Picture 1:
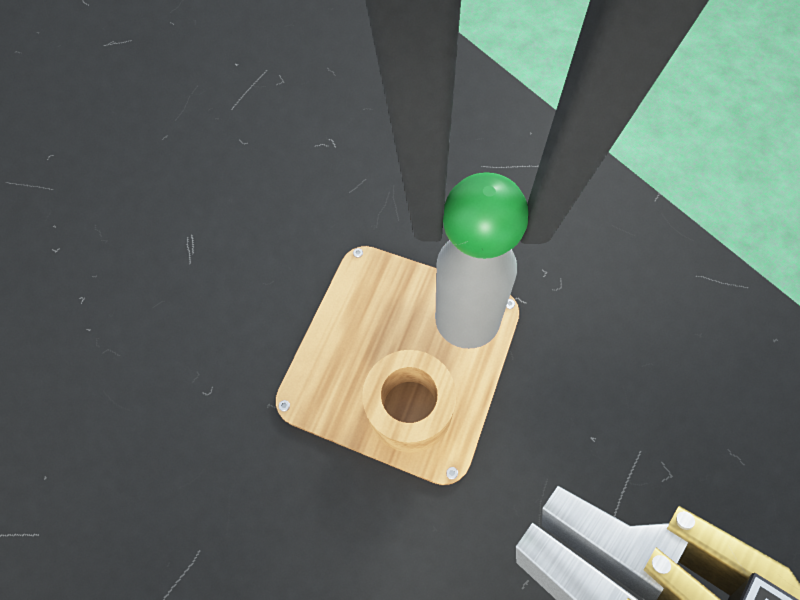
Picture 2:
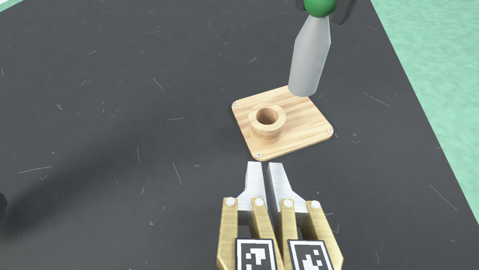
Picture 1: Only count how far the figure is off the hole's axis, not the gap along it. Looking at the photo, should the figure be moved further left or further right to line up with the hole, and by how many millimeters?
Further left, 17.1 mm
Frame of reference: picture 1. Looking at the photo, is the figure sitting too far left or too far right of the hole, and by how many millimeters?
Too far right, 17.1 mm
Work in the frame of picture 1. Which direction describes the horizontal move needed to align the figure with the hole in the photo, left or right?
Left
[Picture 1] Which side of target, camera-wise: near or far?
Far.
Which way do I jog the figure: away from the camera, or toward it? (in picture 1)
toward
